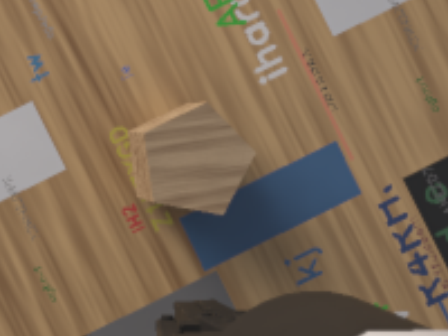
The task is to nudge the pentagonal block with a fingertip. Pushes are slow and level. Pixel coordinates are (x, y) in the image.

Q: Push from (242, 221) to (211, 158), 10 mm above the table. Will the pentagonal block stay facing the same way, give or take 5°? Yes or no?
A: No
